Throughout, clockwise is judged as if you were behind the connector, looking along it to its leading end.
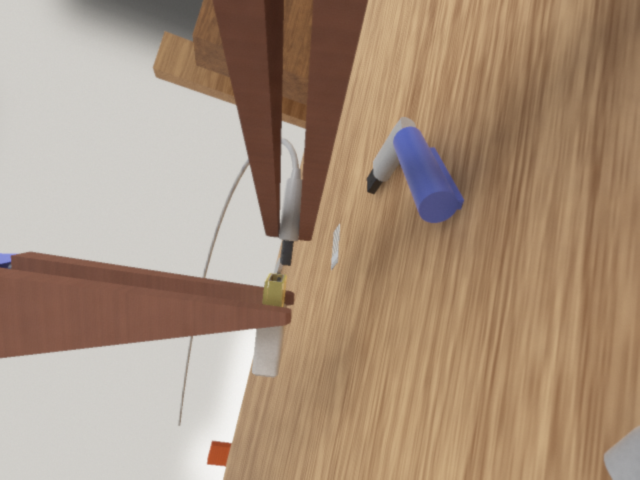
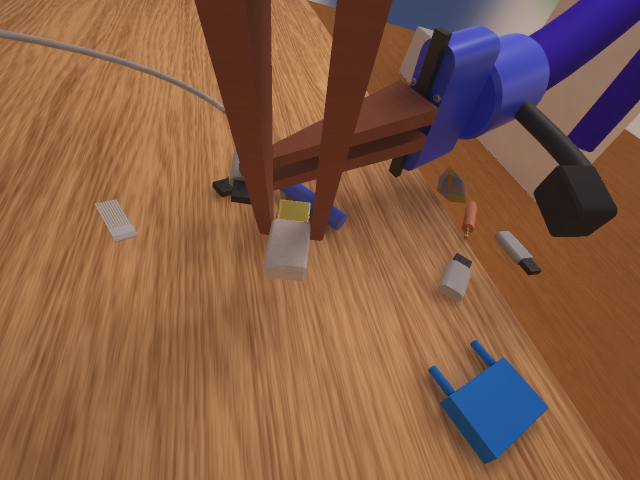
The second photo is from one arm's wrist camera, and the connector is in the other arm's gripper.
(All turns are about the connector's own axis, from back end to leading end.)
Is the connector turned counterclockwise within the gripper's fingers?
Yes

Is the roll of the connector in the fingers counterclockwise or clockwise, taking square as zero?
Counterclockwise
